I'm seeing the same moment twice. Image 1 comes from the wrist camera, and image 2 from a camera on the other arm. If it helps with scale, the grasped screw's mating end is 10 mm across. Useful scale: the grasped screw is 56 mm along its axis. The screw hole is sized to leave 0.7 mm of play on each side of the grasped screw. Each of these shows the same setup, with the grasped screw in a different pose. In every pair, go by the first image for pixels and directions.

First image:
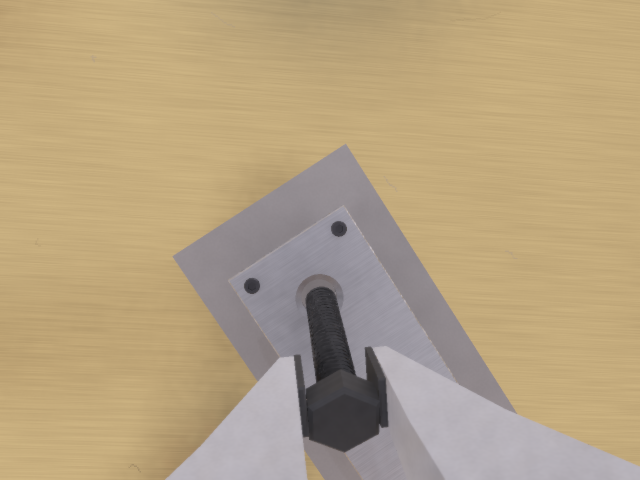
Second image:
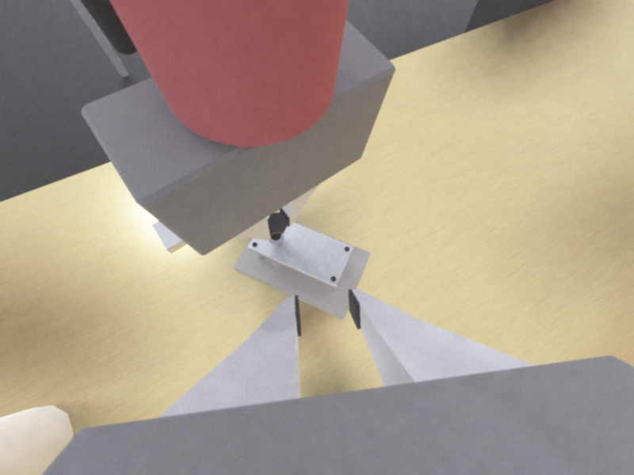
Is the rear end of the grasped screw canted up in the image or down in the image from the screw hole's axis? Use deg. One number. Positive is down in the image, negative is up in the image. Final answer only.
19

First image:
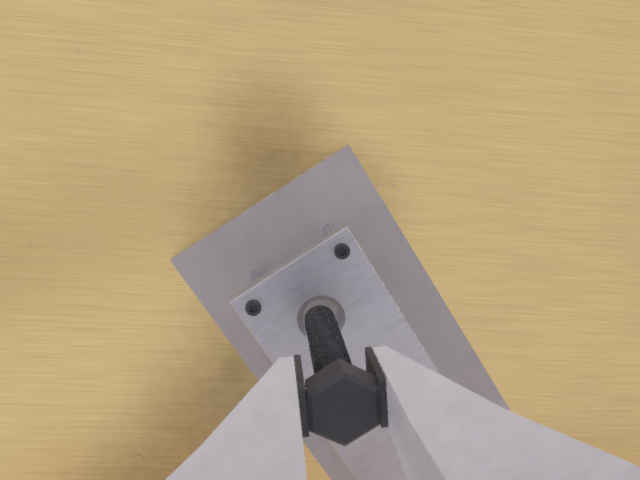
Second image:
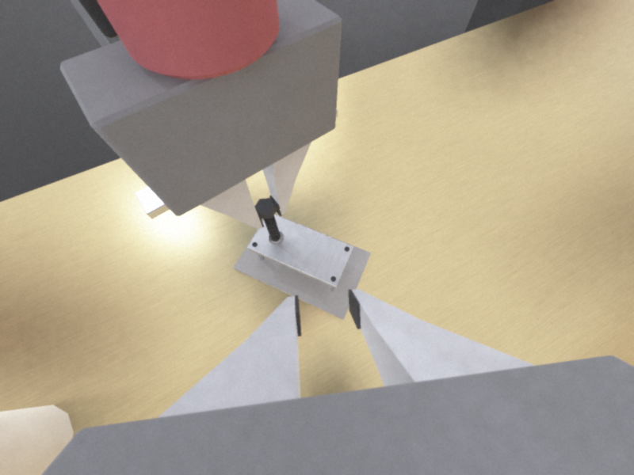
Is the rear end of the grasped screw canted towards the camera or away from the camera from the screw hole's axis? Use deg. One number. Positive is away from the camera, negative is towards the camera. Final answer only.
0
